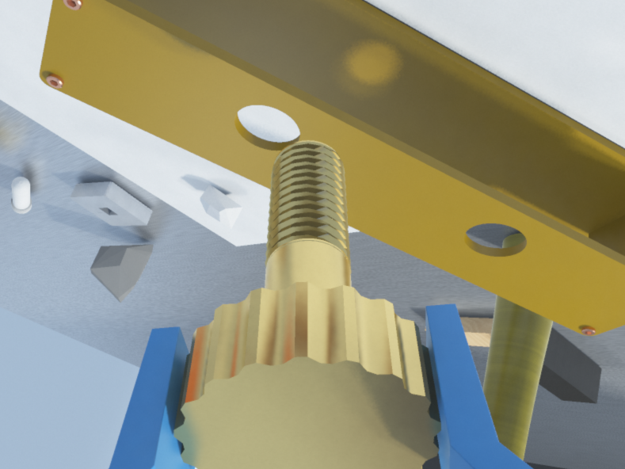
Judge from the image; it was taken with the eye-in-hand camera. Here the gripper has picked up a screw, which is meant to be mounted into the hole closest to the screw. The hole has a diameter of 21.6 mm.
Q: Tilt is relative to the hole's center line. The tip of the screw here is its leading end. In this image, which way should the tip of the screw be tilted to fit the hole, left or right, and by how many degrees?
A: Right, 8 degrees

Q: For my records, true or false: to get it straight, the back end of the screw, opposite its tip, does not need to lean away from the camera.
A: False

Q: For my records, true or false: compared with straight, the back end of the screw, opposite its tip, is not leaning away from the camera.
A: True

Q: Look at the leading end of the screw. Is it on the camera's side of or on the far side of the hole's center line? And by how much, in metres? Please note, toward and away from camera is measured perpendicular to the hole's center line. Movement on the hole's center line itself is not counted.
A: Camera's side, 0.0229 m

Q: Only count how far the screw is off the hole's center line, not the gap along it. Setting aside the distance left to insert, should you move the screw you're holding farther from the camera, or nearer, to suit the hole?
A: Farther

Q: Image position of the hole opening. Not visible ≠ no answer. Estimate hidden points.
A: (267, 128)

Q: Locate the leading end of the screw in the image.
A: (308, 169)

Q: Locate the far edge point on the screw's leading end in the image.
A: (301, 194)

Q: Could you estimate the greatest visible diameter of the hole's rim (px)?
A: 68 px

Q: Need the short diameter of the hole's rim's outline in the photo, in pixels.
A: 41 px

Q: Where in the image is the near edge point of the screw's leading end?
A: (315, 141)

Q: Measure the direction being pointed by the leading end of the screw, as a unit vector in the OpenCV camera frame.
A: [0.00, -0.65, 0.76]

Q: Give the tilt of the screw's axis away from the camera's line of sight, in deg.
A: 35 degrees

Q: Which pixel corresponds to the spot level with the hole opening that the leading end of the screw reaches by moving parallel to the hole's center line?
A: (328, 97)

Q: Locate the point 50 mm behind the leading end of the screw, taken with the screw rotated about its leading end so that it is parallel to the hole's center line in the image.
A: (260, 334)

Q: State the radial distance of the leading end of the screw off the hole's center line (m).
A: 0.0274 m
